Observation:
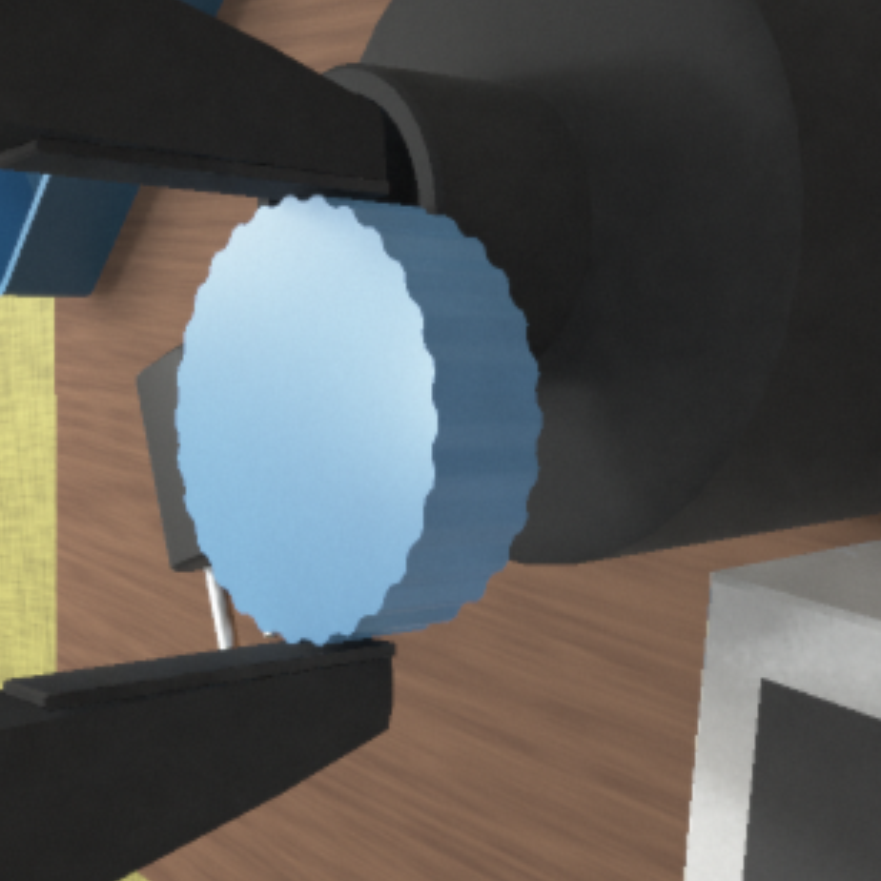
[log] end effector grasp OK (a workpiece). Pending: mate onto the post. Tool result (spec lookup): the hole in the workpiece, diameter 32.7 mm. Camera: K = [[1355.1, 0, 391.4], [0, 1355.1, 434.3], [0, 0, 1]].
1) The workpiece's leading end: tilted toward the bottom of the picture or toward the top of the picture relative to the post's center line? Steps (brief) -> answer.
Leading end at [390, 419]
10 mm back along its center line: [299, 420]
If it were straight, that would be at [298, 425]
The difference has a component of 4.9 px toward the top of the picture
At about 11.64 px/mm, that's 4.9 / 11.64 = 0.4 mm
Its rear end leans asin(0.4 / 10) = 2° that way, so its leading end points toward the bottom of the picture
Final answer: down

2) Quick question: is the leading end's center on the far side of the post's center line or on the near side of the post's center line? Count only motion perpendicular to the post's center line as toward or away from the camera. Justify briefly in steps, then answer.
Leading end at [390, 419], post at [338, 225]
Gap along the axis ≈ 3.4 mm
Pushed straight on, it lands at [419, 417]
Its miss has a component of 79.4 px to the near side
Scale that way ≈ 6.42 px/mm
Offset = 79.4 / 6.42 = 12.4 mm
Final answer: near side

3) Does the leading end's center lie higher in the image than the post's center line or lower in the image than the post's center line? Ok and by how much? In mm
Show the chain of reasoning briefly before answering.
Leading end at [390, 419], post at [338, 225]
Gap along the axis ≈ 3.4 mm
Pushed straight on, it lands at [419, 417]
Its miss has a component of 192.7 px toward the bottom of the picture
Scale that way ≈ 10.59 px/mm
Offset = 192.7 / 10.59 = 18.2 mm
Final answer: 18.2 mm lower
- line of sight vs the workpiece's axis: 51°
